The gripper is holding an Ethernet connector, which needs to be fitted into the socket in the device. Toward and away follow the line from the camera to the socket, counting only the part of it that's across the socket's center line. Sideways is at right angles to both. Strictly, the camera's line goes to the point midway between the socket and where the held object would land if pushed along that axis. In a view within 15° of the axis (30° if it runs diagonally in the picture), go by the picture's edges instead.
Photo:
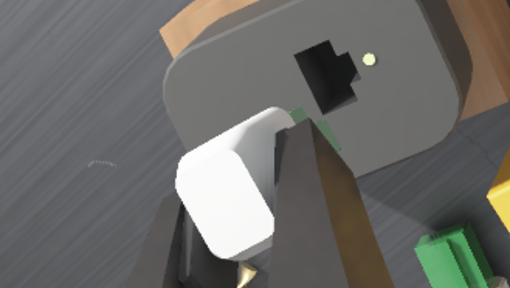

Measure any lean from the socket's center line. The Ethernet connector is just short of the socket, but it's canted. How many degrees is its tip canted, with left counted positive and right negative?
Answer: -7.4°

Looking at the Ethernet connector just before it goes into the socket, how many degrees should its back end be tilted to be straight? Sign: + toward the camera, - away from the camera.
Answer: -4.6°

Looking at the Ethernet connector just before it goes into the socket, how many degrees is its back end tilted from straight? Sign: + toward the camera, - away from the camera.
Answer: +4.6°

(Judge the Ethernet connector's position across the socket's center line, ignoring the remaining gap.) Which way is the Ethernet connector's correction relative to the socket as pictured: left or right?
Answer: Left

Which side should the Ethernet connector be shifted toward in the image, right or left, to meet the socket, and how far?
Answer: Left, 3 mm

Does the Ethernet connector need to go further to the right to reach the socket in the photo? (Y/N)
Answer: N

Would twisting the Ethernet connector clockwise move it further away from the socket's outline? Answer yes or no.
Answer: No

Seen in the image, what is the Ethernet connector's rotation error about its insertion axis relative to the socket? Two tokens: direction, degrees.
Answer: anticlockwise 6.0

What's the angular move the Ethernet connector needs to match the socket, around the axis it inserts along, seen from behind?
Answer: 6.0 degrees clockwise

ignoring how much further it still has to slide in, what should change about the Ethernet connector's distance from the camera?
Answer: make it farther

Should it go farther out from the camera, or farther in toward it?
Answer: Farther out from the camera, 3 mm.

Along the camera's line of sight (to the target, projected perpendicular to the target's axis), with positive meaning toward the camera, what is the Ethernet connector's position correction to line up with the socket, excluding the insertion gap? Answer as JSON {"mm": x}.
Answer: {"mm": -3}
